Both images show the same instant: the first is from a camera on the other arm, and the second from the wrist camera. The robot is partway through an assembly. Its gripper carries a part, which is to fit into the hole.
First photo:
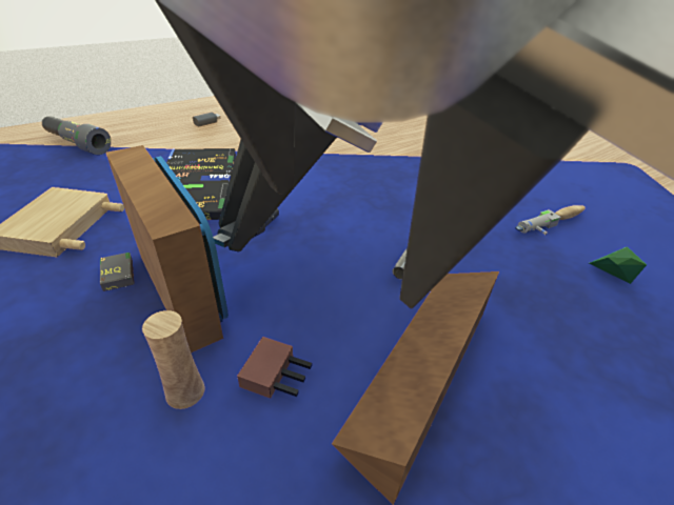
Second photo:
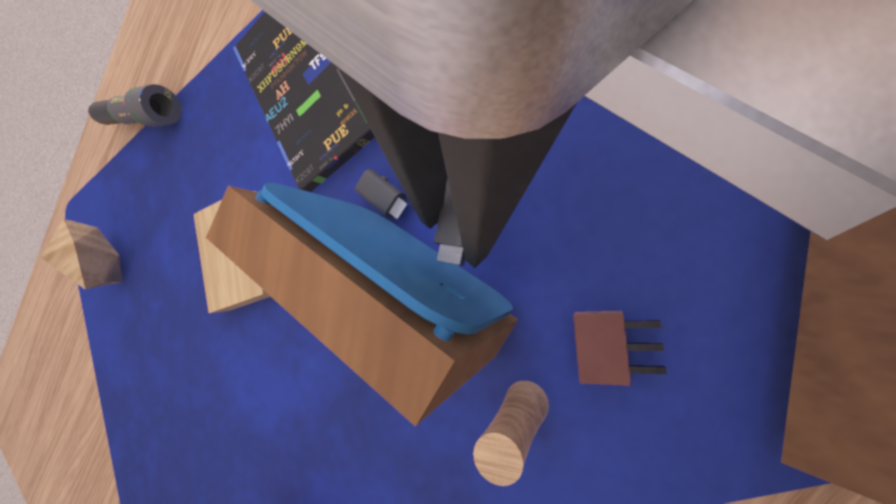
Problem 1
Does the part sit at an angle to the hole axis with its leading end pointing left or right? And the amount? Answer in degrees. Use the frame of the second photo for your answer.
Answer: Right, 17°
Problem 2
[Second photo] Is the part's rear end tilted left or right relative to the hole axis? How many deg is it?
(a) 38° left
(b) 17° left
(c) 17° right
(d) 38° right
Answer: b
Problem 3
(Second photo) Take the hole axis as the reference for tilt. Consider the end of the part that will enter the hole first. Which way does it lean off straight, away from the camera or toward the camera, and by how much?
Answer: Toward the camera, 13°
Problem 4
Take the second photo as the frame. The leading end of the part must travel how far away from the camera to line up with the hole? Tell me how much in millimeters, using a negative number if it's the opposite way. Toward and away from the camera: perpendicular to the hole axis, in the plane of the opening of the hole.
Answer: -1.4
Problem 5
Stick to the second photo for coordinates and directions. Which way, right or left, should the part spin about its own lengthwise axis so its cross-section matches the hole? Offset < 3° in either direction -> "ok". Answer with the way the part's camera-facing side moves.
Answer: Right
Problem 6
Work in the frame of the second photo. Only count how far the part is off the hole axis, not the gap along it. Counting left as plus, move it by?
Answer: -4.9 mm
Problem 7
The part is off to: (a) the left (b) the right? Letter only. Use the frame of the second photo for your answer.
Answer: a
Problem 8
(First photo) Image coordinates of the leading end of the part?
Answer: x=218, y=242
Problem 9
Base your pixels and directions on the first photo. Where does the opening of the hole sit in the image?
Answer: x=208, y=252
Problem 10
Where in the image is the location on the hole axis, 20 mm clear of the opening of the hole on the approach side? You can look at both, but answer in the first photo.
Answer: x=245, y=240
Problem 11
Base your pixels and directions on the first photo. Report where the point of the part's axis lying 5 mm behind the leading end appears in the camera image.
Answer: x=225, y=238
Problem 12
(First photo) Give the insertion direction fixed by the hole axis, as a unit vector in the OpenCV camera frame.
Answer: [-0.83, 0.33, -0.46]
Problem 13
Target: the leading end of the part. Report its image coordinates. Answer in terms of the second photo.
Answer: x=450, y=263
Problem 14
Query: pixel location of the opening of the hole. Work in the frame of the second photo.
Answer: x=452, y=290
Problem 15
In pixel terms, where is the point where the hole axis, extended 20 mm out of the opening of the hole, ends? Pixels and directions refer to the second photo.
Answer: x=483, y=236
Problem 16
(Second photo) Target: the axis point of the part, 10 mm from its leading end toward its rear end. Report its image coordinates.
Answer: x=457, y=233
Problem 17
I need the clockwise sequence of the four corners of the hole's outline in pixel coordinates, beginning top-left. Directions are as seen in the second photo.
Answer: x=438, y=283, x=443, y=283, x=465, y=298, x=461, y=299
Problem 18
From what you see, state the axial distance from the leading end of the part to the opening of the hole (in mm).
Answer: 7.3 mm
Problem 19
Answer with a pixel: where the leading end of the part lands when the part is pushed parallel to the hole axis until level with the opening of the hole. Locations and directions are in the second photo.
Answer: x=439, y=282
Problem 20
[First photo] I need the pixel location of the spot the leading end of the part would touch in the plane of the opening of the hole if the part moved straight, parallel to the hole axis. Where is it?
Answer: x=204, y=247
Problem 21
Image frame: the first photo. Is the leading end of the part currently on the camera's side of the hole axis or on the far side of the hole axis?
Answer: Far side
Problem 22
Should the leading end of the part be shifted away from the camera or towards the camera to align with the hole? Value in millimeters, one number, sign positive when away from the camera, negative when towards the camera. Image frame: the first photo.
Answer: -3.9
